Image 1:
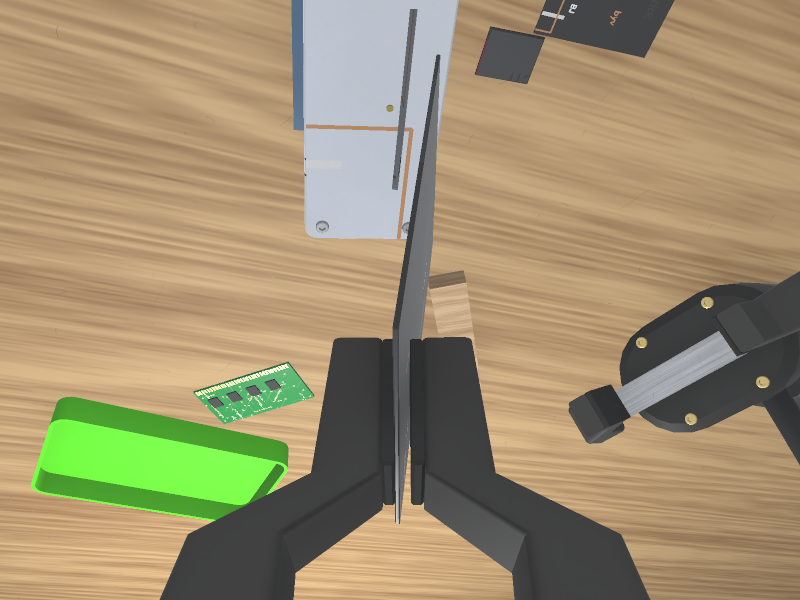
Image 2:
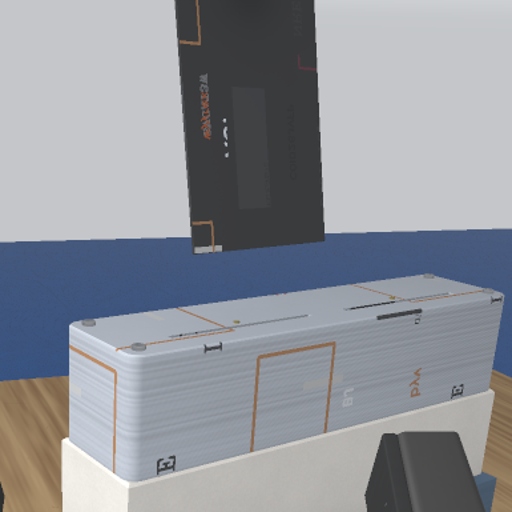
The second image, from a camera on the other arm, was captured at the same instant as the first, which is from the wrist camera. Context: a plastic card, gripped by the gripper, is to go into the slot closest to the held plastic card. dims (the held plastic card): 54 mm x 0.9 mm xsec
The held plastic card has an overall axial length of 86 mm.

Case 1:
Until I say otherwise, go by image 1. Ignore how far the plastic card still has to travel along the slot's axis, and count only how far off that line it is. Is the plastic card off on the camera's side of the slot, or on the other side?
the other side
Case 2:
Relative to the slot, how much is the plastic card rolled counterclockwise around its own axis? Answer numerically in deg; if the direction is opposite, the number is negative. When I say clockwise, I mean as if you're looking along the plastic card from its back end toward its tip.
5.4
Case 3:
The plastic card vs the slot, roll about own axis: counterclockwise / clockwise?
counterclockwise
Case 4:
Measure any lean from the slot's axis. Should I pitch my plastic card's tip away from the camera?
No.
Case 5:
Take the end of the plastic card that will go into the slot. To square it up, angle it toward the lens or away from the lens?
Toward the lens
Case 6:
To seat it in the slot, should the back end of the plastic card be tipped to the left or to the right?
right
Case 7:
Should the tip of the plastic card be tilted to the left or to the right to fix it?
The tip should be tilted to the left.
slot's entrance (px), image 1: (403, 108)
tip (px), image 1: (434, 157)
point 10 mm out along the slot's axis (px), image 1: (406, 127)
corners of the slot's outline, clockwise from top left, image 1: (409, 10), (417, 11), (398, 188), (391, 188)
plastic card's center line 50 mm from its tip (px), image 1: (416, 292)
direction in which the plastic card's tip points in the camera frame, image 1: [0.12, -0.69, 0.71]
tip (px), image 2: (263, 247)
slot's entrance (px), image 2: (244, 325)
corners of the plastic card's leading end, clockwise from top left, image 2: (196, 254), (319, 241), (322, 241), (198, 254)
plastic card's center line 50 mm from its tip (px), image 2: (252, 68)
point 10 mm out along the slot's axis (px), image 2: (246, 293)
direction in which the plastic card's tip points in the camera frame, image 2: [0.08, 0.98, 0.17]
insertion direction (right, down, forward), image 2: [-0.04, 0.94, 0.33]
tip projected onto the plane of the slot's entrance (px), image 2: (256, 329)
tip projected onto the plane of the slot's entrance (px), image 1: (423, 107)
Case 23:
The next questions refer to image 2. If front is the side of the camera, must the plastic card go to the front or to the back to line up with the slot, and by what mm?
To the back, 4 mm.
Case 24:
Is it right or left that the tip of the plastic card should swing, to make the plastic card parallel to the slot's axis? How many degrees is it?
left, 7.5 deg
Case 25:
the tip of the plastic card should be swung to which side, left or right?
left
